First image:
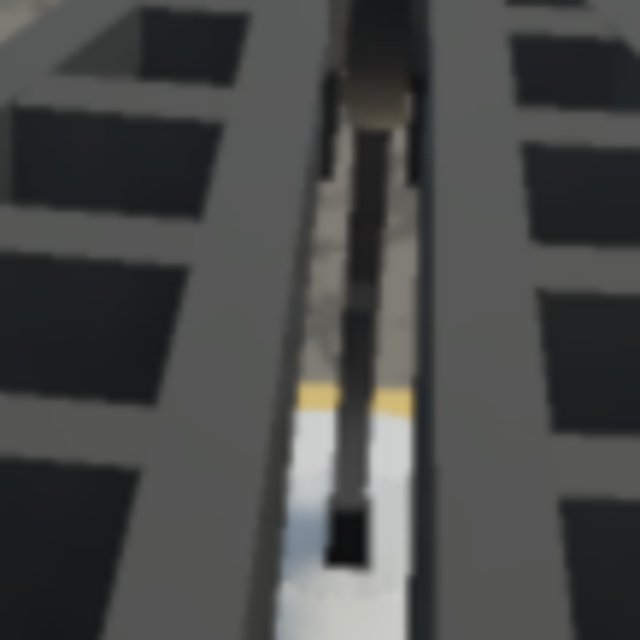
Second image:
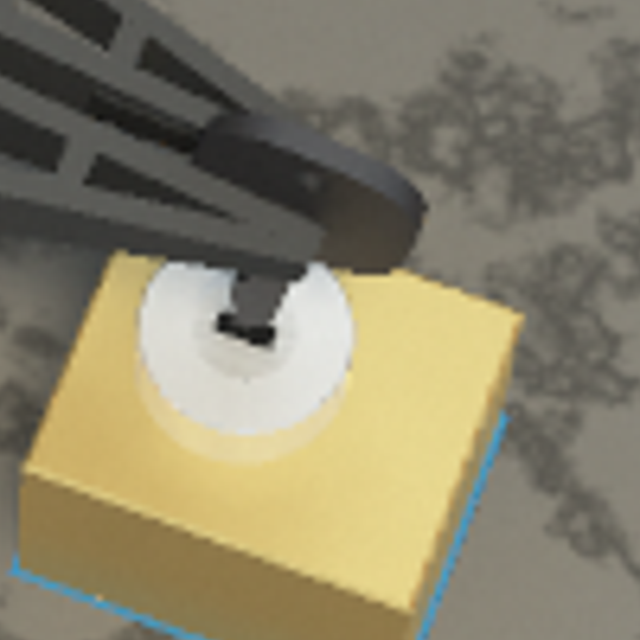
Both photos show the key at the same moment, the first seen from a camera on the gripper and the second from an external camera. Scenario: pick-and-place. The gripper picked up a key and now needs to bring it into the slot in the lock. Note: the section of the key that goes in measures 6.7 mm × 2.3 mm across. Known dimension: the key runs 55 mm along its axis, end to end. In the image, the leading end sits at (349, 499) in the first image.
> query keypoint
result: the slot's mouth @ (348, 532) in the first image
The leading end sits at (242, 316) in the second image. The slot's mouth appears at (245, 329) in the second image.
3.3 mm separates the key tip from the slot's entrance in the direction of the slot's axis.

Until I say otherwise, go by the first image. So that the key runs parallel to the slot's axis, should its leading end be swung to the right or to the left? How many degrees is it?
left, 1 deg
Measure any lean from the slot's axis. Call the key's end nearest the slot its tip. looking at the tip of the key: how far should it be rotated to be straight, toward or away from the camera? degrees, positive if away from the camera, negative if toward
+7°
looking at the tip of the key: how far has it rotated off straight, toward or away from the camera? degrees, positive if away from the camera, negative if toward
-7°
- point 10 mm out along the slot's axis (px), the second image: (249, 299)
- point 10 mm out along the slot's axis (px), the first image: (360, 409)
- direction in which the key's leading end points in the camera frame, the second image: [-0.14, 0.40, 0.90]
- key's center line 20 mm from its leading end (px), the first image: (367, 212)
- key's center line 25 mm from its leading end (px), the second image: (279, 244)
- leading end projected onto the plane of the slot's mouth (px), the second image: (241, 326)
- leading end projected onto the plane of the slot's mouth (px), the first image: (345, 539)
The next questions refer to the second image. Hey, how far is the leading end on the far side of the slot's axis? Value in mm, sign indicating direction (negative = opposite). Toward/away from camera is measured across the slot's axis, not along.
0.4
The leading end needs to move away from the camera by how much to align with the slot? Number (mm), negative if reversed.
-0.4
